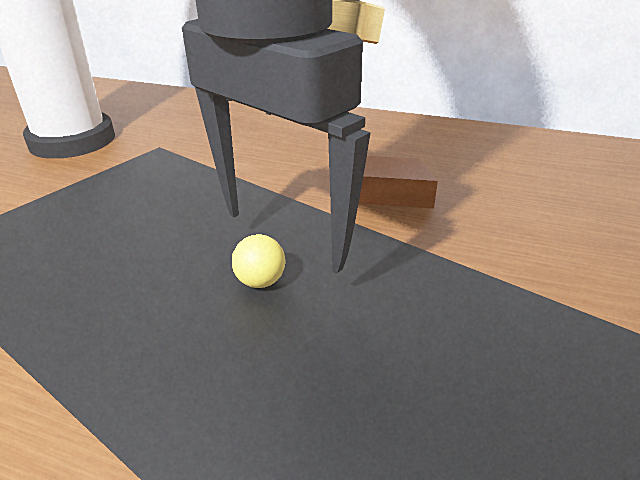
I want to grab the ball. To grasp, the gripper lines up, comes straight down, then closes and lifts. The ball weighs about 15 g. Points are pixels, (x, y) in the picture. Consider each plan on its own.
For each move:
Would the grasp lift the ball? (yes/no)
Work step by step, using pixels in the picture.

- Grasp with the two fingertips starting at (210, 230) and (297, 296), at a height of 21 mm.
Way in: clear.
The fingers overlap it by 15 mm from their tips.
Width at the pads: 34 mm
Once gripped, the pads press on it about 20° from head-on.
Weight: about 15 g
Center of mass: (258, 261), 6 mm horizontally from the middle of where it's gripped
The pads can hold that.
Answer: yes

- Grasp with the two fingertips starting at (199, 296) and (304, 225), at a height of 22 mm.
Way in: clear.
The fingers overlap it by 14 mm from their tips.
Width at the pads: 34 mm
Once gripped, the pads press on it about 10° from head-on.
Weight: about 15 g
Center of mass: (258, 261), 0 mm horizontally from the middle of where it's gripped
The pads can hold that.
Answer: yes

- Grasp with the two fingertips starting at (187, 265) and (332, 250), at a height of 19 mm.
Way in: clear.
The fingers overlap it by 17 mm from their tips.
Width at the pads: 36 mm
Once gripped, the pads press on it about 10° from head-on.
Weight: about 15 g
Center of mass: (258, 261), 2 mm horizontally from the middle of where it's gripped
The pads can hold that.
Answer: yes
